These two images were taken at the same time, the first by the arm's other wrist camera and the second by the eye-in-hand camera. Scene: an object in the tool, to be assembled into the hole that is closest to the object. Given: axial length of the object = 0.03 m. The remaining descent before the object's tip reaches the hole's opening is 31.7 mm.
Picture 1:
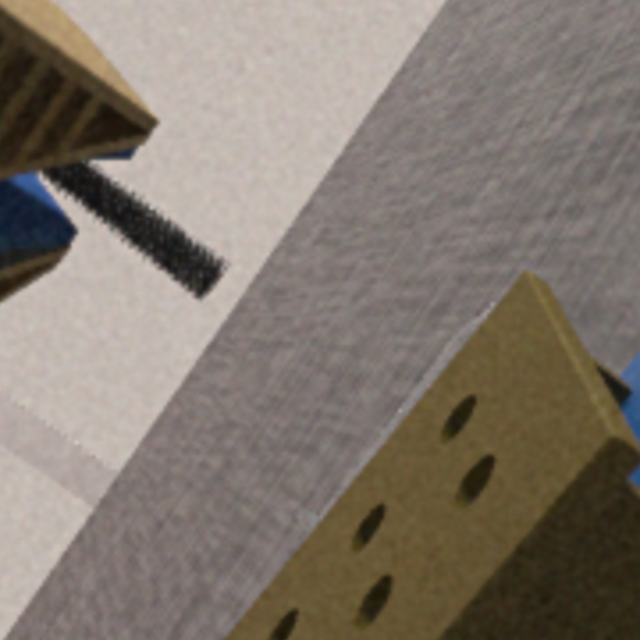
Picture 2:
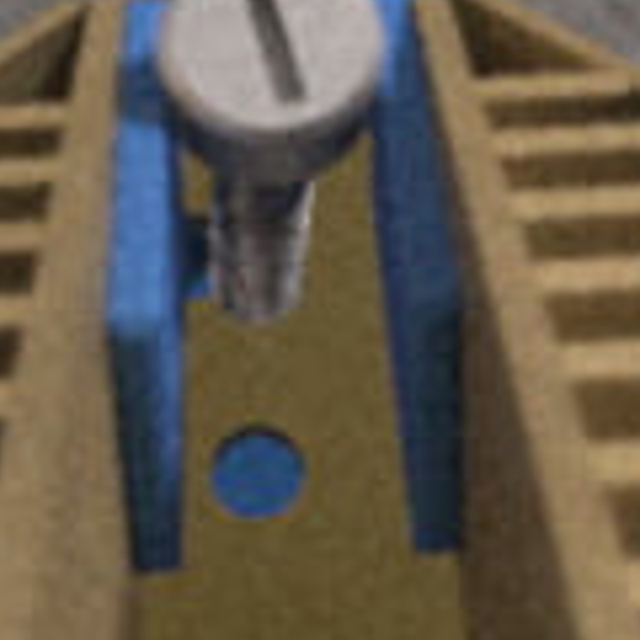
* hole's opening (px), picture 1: (474, 482)
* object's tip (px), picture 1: (214, 281)
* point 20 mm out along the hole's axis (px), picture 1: (309, 364)
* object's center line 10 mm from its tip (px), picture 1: (130, 218)
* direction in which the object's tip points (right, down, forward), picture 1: [0.78, 0.61, 0.14]
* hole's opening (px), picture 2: (257, 470)
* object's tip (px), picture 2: (256, 284)
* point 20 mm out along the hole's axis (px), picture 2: (254, 382)
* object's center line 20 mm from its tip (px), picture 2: (265, 135)
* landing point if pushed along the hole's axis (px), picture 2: (259, 442)
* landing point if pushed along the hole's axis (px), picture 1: (476, 469)
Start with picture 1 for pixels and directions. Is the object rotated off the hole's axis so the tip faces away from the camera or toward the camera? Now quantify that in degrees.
away, 1°
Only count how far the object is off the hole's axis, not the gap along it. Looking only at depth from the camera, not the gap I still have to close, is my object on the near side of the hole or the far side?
It's on the far side.
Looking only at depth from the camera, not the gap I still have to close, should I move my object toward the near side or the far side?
Toward the near side.
